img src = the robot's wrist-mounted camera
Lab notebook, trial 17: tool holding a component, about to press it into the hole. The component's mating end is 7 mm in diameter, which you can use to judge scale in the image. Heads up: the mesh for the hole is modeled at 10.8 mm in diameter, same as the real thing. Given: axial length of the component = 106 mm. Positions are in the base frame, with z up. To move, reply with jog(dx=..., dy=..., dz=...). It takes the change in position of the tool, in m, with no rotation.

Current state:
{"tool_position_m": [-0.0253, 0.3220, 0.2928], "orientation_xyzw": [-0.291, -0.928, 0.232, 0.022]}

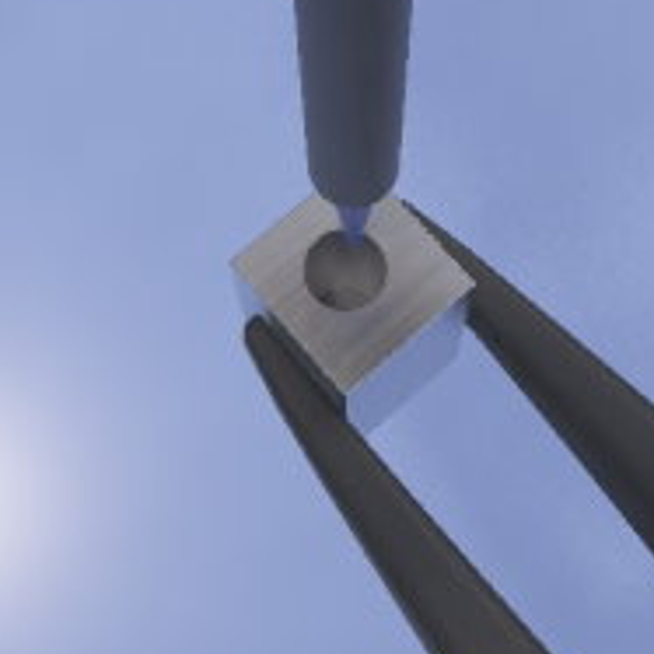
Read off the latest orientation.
[-0.291, -0.928, 0.232, 0.022]
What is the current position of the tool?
[-0.0253, 0.3220, 0.2928]
